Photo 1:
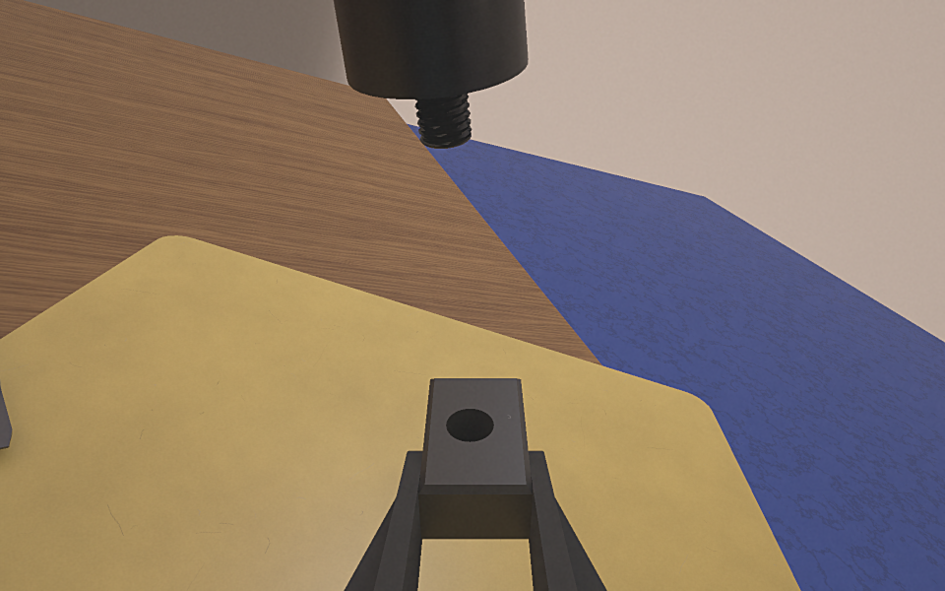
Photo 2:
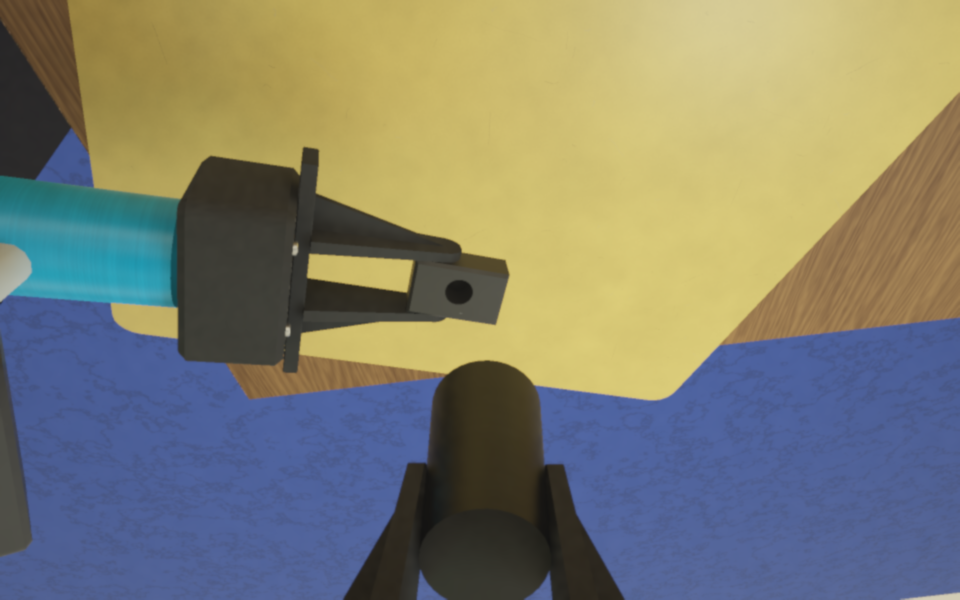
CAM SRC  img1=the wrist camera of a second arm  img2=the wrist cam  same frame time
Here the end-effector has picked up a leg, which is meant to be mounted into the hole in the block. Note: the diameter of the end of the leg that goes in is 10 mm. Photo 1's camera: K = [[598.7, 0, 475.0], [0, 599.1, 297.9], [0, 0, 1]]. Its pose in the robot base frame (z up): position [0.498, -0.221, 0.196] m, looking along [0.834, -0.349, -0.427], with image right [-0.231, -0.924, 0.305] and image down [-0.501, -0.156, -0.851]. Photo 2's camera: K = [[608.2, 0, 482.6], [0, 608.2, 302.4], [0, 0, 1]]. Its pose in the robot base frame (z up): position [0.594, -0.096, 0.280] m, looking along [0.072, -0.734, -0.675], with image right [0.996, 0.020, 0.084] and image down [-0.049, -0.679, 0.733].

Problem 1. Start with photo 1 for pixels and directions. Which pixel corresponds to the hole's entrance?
(470, 424)

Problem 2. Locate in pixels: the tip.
(446, 138)

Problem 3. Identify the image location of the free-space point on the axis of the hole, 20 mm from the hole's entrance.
(469, 357)

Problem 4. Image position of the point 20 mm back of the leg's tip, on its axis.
(432, 24)

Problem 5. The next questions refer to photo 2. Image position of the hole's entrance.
(458, 292)

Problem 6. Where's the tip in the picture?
(486, 385)

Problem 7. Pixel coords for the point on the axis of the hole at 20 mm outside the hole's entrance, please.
(461, 317)

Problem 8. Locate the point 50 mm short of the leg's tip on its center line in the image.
(485, 494)

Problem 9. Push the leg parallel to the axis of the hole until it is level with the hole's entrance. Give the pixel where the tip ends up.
(471, 285)

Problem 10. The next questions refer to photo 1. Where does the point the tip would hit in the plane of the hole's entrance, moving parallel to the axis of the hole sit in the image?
(453, 412)

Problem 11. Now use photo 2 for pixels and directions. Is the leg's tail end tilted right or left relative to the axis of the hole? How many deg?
Left, 4.8°

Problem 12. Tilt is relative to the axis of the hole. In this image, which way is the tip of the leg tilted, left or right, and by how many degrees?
Right, 4.8 degrees

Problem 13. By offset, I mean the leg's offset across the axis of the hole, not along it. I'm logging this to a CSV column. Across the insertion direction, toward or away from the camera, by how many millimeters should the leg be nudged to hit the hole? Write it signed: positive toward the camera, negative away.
-2.6

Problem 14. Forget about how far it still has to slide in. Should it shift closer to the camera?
No

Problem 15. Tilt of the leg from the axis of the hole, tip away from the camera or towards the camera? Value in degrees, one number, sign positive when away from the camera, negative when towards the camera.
6.8

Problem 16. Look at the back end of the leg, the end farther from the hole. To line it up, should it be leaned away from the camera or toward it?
Away

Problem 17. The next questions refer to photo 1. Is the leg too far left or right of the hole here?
left

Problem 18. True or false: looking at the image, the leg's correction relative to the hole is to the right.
True
